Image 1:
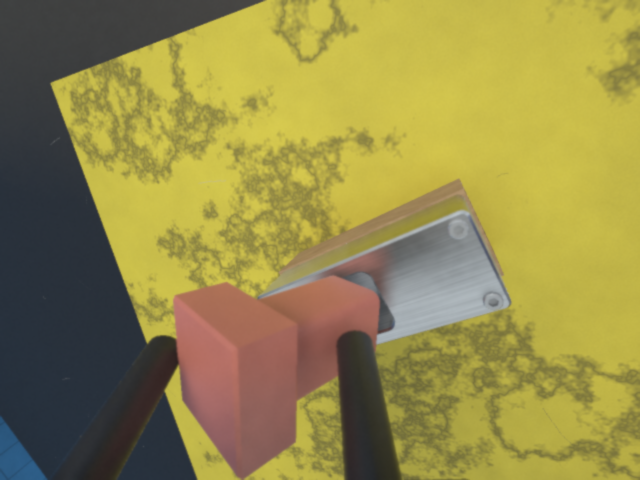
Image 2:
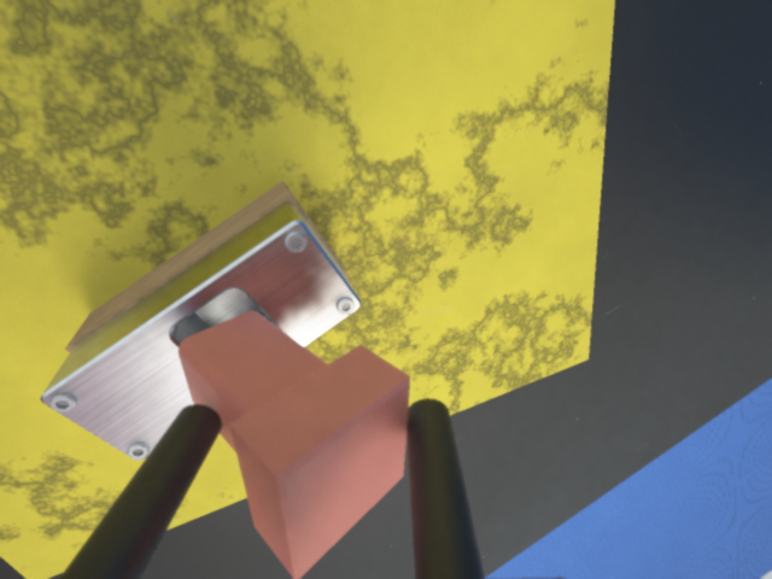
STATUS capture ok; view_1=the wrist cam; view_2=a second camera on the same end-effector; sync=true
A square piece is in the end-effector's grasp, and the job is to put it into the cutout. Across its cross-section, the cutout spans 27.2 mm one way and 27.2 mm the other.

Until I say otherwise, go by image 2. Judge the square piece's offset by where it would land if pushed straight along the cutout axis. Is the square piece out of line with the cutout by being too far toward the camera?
No

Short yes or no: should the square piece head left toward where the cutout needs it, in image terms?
No

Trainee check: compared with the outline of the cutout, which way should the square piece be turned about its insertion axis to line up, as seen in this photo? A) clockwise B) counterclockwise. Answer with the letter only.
B

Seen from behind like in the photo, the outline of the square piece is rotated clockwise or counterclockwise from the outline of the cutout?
clockwise

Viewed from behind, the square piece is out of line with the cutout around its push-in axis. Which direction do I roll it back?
Counterclockwise

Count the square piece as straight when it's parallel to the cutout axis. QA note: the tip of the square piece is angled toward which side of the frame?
Left

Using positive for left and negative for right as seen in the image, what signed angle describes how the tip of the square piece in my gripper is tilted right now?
29°
